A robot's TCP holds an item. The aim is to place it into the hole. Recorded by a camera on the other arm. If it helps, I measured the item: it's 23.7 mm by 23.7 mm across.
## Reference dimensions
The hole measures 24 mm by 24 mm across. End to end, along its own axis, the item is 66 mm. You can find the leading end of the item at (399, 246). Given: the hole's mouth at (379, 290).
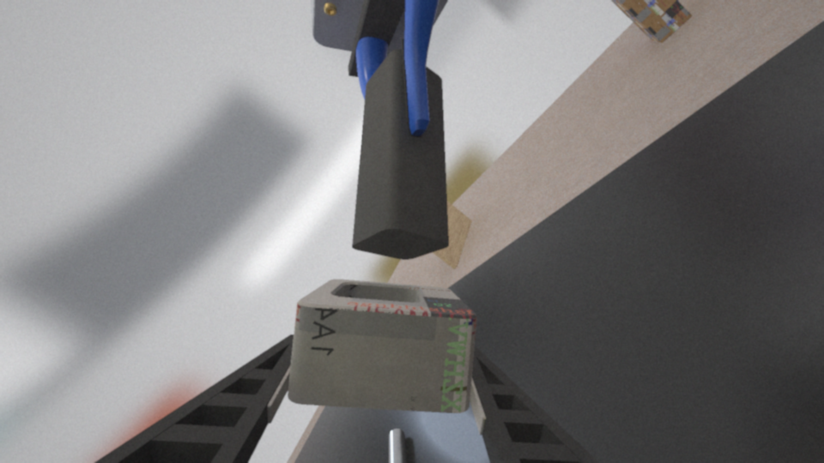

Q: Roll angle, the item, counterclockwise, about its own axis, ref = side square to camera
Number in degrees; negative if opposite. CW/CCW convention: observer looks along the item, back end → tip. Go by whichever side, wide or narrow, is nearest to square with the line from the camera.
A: 36

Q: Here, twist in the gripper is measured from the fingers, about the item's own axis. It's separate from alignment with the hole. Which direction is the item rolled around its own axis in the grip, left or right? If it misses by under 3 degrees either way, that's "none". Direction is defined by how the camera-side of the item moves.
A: Right

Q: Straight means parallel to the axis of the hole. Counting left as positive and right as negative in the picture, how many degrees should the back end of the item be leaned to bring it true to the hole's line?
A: -3°

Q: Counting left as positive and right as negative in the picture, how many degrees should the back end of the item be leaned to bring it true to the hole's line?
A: -3°

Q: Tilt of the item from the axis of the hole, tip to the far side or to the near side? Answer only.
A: Near side

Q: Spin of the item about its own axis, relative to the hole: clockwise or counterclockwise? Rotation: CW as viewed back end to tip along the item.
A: Counterclockwise
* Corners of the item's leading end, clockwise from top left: (347, 248), (389, 226), (454, 245), (406, 260)
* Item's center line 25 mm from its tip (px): (401, 176)
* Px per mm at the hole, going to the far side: 0.6
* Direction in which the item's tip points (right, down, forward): [-0.01, 0.93, -0.36]
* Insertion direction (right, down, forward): [-0.09, 1.00, -0.03]
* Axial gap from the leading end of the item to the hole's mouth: 1.4 cm
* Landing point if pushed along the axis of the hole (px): (395, 291)
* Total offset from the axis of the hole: 0.5 cm
